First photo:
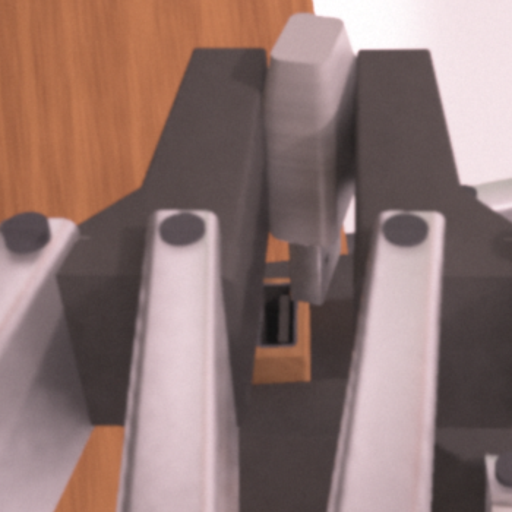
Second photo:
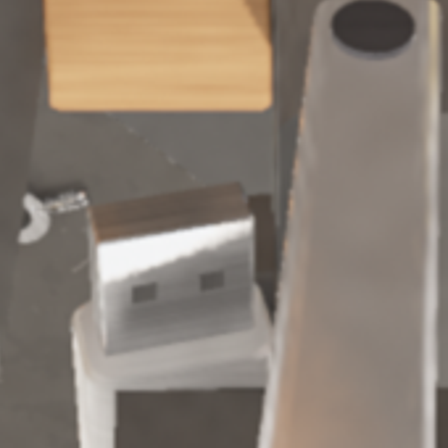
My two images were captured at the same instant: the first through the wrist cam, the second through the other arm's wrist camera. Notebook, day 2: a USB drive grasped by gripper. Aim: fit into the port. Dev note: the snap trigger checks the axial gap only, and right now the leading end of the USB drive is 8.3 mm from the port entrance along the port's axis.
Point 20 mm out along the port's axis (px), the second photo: (168, 267)
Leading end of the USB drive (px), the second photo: (170, 211)
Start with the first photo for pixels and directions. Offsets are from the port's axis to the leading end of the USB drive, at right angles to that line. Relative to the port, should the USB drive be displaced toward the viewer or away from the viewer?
Away from the viewer
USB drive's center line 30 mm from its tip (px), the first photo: (310, 100)
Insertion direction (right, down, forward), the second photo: [0.00, -0.83, -0.55]
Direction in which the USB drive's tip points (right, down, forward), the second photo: [0.00, -0.83, -0.55]
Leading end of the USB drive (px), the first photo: (316, 275)
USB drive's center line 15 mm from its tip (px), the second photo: (174, 351)
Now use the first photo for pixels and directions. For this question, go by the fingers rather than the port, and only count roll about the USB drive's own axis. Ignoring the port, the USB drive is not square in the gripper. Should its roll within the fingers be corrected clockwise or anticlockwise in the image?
Anticlockwise
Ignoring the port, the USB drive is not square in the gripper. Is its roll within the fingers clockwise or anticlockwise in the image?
Clockwise
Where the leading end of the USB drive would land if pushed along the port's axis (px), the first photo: (318, 316)
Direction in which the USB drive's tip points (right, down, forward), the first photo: [0.00, 0.79, 0.61]
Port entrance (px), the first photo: (277, 314)
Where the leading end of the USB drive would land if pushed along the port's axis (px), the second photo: (167, 126)
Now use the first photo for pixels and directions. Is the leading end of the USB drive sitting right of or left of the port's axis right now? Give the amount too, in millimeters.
Right, 5.9 mm
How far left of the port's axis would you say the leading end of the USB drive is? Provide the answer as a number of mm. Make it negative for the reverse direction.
-5.9
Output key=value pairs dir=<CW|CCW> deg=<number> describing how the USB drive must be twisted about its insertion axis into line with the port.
dir=CCW deg=14.2
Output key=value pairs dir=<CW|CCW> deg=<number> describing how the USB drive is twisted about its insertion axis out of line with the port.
dir=CW deg=14.2
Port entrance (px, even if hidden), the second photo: (162, 75)
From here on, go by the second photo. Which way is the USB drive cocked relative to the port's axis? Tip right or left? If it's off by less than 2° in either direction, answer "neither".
neither
